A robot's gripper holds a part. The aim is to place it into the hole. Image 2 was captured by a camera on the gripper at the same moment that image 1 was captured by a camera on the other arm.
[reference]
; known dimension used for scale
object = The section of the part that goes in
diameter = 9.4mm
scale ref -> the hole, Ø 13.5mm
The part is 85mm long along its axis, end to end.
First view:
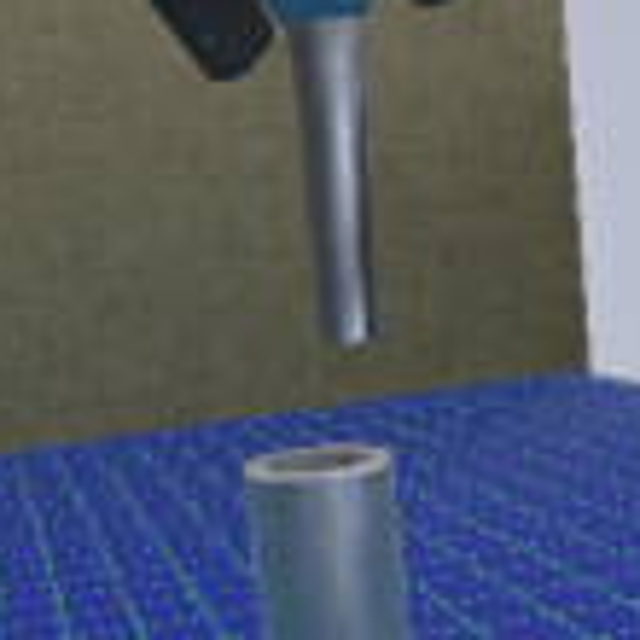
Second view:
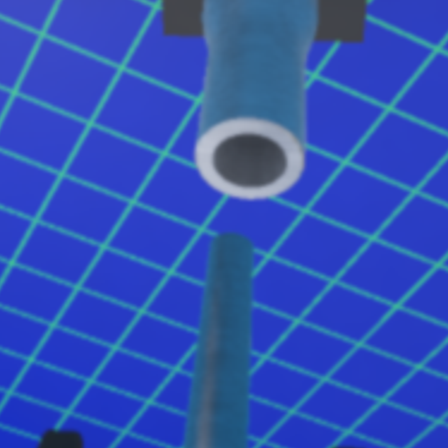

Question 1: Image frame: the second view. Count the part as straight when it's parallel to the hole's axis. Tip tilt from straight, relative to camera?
2° toward the camera.

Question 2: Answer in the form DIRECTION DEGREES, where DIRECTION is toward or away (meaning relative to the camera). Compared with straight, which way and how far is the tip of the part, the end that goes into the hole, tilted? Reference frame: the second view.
toward 2

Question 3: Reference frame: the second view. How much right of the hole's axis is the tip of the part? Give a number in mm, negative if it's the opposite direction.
-2

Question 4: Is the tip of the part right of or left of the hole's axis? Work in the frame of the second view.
Left

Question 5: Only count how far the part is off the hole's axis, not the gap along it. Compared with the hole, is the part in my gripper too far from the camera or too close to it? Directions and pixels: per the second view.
It's too far from the camera.

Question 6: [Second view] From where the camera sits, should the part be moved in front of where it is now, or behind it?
in front
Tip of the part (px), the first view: (348, 339)
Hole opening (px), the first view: (316, 460)
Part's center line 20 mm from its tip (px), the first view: (336, 186)
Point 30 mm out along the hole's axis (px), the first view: (292, 234)
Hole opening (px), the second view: (249, 161)
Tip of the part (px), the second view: (231, 247)
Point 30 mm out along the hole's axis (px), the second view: (240, 294)
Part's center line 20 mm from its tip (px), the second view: (223, 346)
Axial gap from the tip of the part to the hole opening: 15 mm
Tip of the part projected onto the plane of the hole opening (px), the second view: (237, 183)
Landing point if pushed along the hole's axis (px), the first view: (360, 453)
